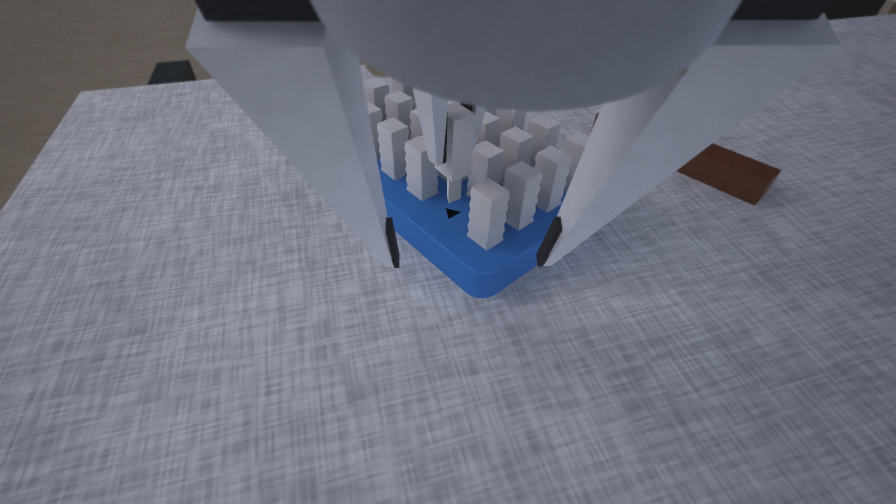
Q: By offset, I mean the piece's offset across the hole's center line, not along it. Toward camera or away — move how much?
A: 4 mm away from the camera.
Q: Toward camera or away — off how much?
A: 4 mm toward the camera.
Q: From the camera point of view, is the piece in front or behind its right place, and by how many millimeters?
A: In front, 4 mm
